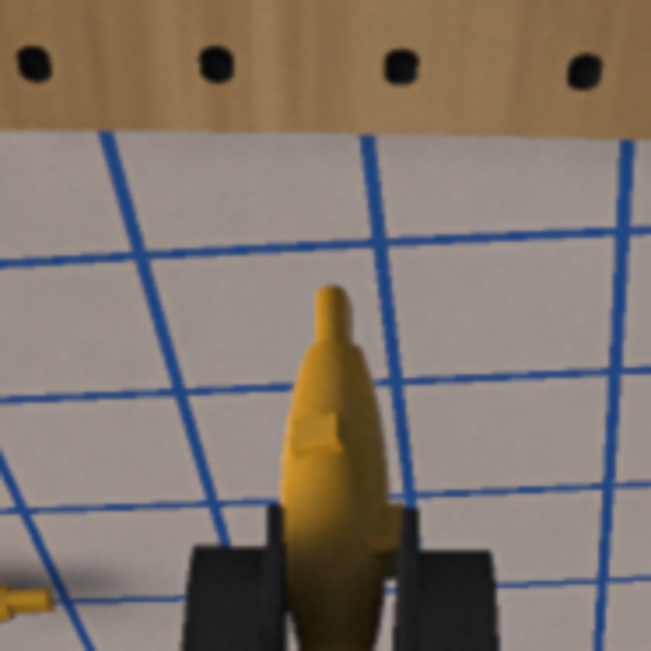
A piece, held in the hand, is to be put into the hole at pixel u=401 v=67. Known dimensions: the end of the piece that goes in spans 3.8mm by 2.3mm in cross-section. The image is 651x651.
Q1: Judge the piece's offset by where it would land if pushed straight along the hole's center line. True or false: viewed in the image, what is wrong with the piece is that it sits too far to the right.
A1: False
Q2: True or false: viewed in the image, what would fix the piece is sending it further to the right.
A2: True
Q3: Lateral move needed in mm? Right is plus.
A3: 4.9 mm
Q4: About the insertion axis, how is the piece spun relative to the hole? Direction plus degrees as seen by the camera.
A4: CCW 17°
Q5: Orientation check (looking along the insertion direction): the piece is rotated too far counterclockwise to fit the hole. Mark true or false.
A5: True
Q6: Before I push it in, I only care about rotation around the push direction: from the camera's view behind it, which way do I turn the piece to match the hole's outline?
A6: Clockwise
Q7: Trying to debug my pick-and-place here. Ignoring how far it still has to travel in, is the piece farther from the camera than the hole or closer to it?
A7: Farther
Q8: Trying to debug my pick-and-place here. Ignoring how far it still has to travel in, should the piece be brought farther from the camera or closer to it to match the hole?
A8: Closer
